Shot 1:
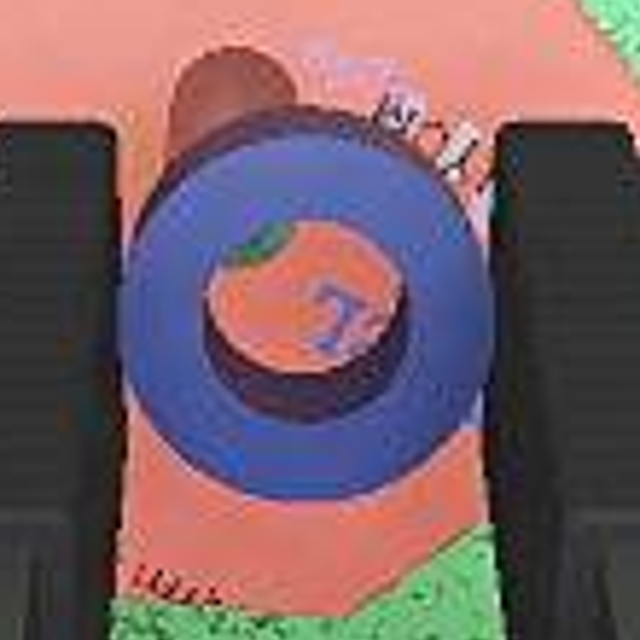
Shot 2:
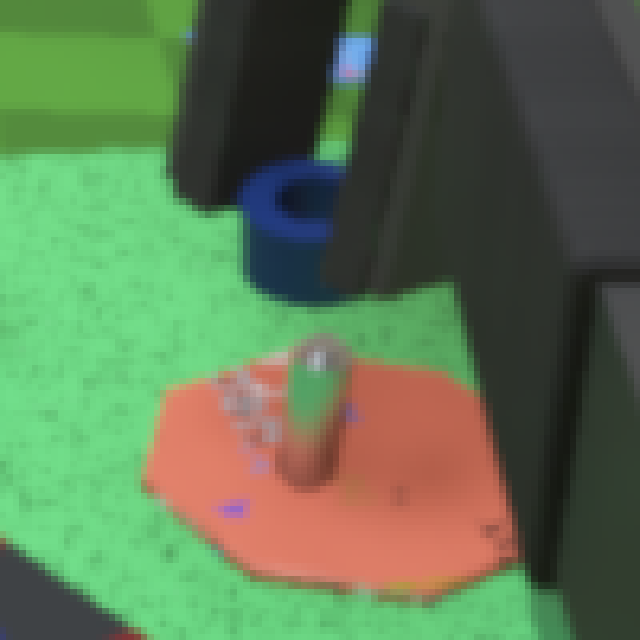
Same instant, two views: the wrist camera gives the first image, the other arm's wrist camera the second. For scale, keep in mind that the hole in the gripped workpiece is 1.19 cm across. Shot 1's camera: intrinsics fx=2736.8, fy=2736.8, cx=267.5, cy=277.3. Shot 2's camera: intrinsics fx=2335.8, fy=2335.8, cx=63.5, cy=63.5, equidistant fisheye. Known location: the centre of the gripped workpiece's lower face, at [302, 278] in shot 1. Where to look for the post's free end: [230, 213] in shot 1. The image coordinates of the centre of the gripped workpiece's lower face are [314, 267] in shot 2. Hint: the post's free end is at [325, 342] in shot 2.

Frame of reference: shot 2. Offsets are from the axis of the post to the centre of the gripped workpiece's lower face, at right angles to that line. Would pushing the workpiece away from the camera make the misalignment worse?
Yes
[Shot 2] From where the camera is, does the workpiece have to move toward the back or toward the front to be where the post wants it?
front
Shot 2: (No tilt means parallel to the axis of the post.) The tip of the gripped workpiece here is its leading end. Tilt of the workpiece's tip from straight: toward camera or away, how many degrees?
Away, 6°
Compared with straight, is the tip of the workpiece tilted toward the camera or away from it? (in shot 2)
The tip is tilted 6° away from the camera.
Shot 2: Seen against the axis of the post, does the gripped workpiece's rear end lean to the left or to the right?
Left
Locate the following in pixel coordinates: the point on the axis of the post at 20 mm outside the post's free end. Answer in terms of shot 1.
[225, 329]
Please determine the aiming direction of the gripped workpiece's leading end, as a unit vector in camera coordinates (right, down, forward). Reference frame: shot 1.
[-0.01, -0.22, 0.98]
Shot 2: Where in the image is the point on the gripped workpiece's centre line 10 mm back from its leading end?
[315, 209]
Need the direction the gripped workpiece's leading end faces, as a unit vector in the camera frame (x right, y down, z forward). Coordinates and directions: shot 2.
[0.04, 0.87, 0.49]
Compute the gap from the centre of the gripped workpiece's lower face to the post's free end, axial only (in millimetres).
10.4 mm
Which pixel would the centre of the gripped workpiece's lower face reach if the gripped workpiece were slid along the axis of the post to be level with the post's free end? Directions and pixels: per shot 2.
[305, 328]
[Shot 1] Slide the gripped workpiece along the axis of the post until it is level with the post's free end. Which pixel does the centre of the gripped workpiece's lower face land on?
[301, 221]
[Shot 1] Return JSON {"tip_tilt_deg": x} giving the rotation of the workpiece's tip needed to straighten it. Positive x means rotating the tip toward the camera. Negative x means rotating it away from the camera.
{"tip_tilt_deg": 8}
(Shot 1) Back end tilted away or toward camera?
toward
